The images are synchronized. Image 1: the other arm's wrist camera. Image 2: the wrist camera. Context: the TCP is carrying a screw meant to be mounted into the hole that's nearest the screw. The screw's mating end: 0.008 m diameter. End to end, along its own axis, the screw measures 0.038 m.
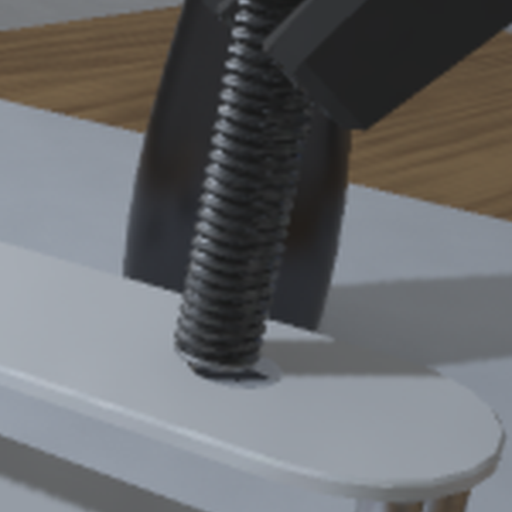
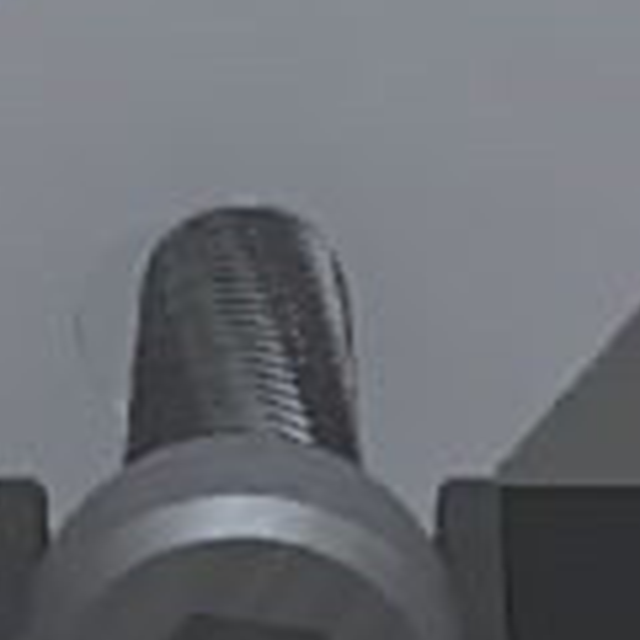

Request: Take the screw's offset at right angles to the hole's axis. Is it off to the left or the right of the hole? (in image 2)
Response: right
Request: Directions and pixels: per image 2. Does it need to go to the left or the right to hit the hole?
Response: left
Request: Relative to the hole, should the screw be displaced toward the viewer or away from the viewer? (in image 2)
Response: Away from the viewer
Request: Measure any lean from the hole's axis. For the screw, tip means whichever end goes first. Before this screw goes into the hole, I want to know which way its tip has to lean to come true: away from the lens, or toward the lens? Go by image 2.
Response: Away from the lens
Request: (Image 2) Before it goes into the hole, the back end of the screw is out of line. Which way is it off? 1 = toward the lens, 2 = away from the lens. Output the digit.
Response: 2
